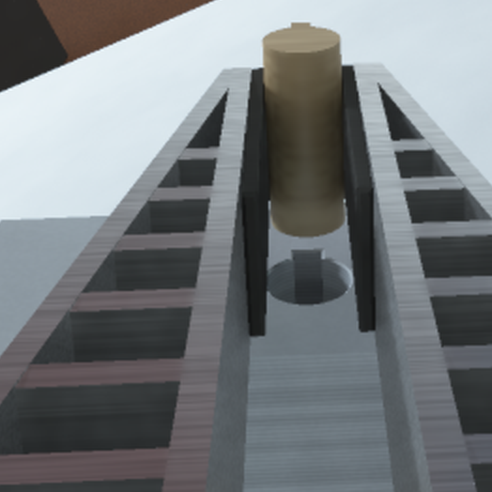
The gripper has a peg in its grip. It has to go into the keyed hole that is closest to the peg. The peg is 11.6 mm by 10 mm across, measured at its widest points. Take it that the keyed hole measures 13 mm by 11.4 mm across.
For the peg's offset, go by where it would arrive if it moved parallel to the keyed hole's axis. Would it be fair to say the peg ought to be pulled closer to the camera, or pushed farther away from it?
pulled

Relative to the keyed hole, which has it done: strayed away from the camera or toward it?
away

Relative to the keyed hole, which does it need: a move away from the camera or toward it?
toward
